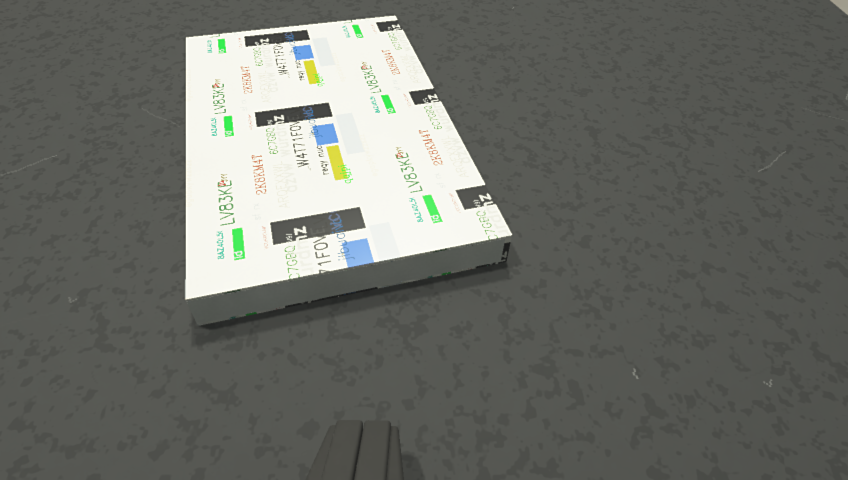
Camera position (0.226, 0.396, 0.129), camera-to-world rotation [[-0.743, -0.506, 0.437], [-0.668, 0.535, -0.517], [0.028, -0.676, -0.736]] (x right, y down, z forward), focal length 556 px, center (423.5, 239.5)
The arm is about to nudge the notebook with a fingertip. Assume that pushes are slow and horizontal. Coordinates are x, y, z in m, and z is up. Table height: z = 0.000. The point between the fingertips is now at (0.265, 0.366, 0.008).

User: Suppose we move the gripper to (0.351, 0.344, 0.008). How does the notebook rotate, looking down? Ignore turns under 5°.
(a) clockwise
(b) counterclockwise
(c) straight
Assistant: a

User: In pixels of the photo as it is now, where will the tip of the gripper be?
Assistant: (221, 210)

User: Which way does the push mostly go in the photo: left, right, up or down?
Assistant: up

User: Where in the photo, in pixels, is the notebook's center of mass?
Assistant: (321, 132)

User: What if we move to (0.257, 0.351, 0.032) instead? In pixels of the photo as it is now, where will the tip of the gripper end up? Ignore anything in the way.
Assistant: (440, 373)
